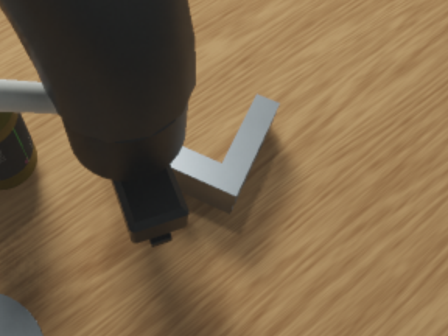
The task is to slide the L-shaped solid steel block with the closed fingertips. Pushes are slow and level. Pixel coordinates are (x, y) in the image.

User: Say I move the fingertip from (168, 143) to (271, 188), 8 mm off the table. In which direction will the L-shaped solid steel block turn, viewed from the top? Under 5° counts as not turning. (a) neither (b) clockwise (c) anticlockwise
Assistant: a
